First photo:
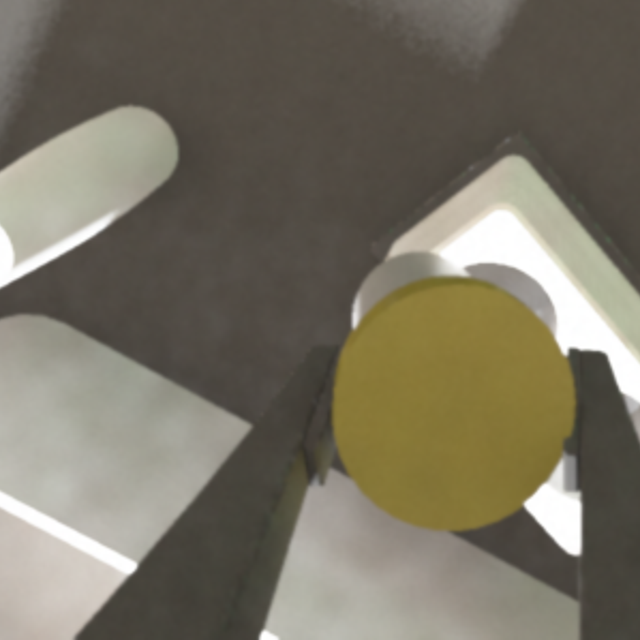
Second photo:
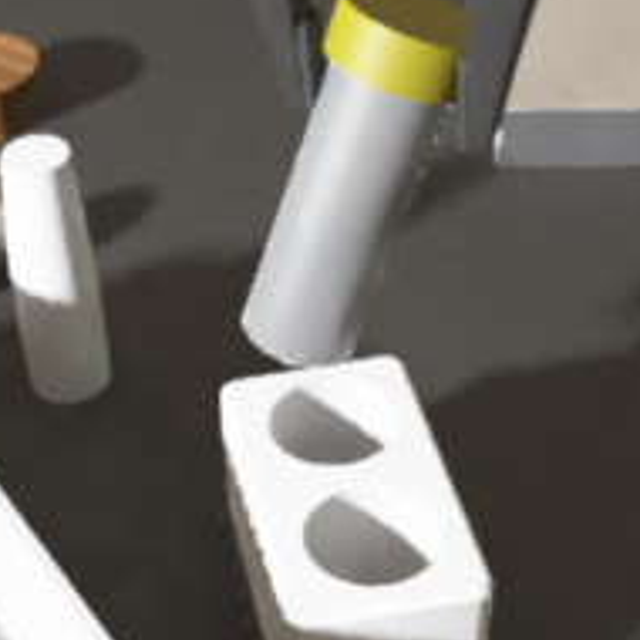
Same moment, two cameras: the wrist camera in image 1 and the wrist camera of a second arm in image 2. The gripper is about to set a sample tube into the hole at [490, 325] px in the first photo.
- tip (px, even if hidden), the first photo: (417,314)
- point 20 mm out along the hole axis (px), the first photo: (480,374)
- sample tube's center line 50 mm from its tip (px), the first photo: (441,371)
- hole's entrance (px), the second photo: (332,421)
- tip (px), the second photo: (295,339)
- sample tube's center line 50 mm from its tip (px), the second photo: (378,117)
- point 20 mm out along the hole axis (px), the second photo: (332,346)
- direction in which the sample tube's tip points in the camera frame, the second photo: [-0.26, 0.73, 0.63]
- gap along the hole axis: 12.1 mm
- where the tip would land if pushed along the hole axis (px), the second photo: (296,383)
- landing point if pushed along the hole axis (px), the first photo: (427,288)
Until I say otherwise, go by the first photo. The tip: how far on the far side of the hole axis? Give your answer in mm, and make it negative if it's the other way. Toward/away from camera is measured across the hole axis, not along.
-4.0
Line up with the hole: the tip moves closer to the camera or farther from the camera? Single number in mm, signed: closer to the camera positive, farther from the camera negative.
-4.0
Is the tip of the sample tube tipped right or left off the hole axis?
left
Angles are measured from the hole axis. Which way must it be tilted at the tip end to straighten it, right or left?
right
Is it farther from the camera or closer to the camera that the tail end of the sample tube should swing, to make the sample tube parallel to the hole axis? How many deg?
farther, 19.3°
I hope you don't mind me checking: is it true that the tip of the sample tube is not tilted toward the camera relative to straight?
Yes
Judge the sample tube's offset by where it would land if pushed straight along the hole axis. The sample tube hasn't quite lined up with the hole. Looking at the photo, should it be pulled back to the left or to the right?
It should be pulled back to the right.
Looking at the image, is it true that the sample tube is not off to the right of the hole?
Yes
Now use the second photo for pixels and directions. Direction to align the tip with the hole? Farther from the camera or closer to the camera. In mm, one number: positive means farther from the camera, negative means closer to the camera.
-12.5
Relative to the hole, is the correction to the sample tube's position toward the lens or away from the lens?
Toward the lens
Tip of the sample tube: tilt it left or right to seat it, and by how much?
Right by 19.0°
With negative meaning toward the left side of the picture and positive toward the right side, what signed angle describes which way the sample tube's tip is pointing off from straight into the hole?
-19.0°
